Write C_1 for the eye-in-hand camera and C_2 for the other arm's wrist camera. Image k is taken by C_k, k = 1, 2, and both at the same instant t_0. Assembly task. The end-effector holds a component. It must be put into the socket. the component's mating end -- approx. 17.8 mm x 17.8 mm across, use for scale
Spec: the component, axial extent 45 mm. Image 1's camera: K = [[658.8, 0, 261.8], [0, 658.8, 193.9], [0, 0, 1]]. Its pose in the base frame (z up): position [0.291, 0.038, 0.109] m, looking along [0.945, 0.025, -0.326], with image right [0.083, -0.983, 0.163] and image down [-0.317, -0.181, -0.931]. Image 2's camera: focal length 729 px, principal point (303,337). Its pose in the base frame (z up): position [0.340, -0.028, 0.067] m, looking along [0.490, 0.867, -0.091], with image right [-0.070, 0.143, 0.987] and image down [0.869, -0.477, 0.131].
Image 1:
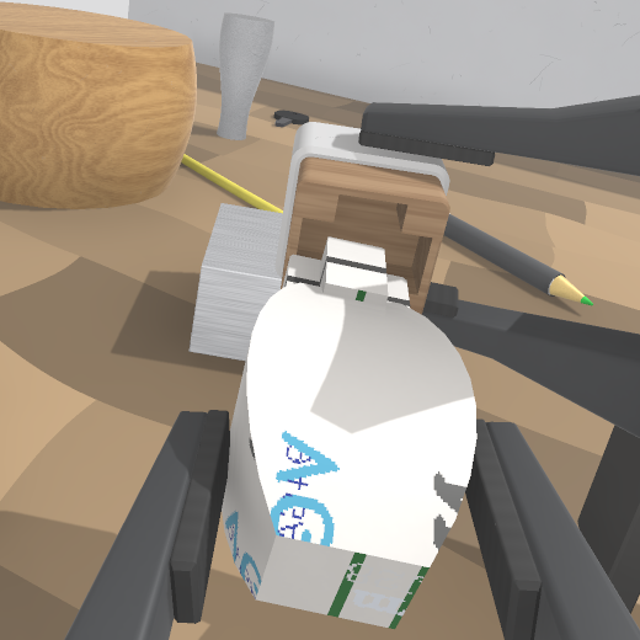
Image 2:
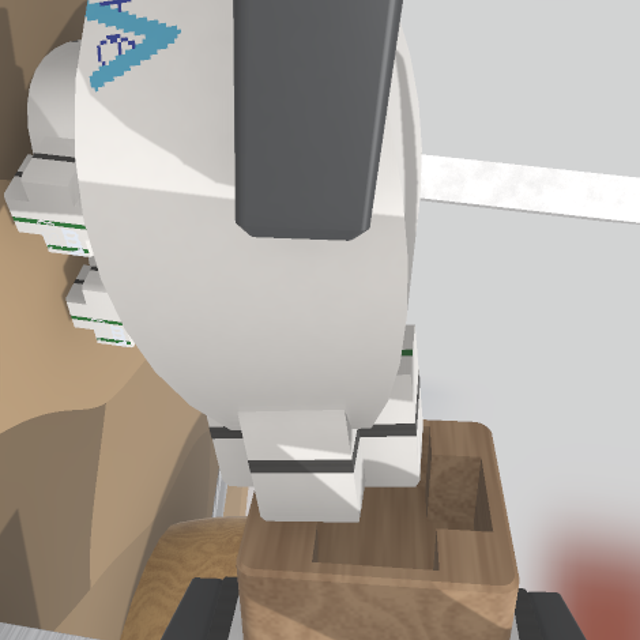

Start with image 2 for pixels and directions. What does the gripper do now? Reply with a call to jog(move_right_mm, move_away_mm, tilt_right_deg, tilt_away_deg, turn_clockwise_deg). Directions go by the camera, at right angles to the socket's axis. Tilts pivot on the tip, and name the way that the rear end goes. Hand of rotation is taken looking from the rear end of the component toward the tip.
jog(4.8, -2.3, 7, 0, -4)

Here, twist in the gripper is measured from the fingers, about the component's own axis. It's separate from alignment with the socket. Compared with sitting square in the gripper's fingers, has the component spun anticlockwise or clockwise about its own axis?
Clockwise
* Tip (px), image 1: (341,286)
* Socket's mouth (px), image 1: (361,257)
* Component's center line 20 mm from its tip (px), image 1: (340,384)
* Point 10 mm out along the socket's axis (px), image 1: (363,292)
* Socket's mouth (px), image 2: (377,486)
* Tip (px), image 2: (326,458)
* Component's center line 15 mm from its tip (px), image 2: (303,316)
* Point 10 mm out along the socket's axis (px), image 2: (380,394)
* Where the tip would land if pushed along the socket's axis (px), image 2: (326,468)
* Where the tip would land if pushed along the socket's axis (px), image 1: (341,282)
